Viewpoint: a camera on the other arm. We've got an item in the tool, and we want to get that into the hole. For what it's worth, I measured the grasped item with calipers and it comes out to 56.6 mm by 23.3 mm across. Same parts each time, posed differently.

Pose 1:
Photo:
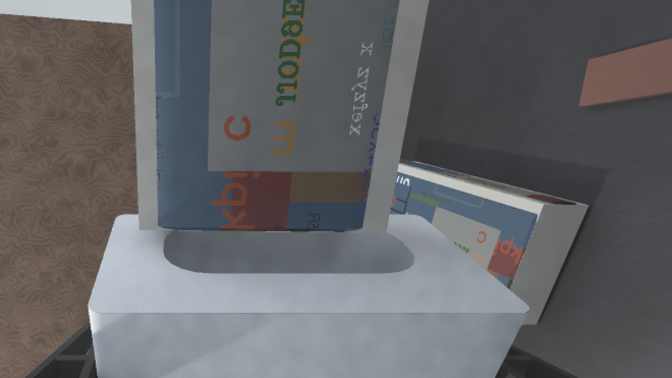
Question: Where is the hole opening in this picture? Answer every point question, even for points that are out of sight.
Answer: (284,246)

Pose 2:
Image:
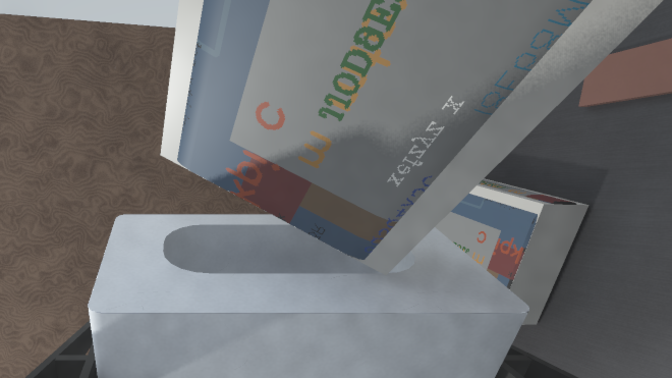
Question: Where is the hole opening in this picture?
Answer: (284,246)

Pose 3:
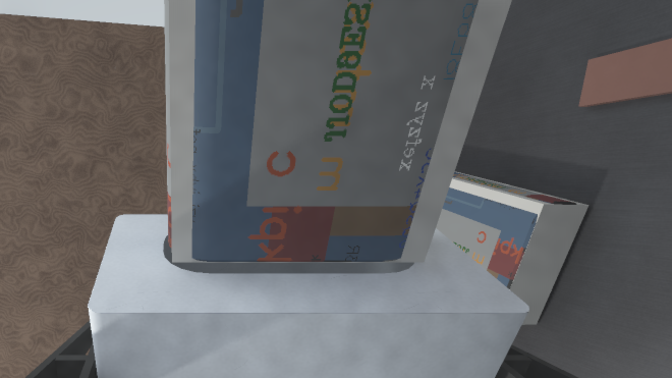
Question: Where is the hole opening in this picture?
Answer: (284,246)
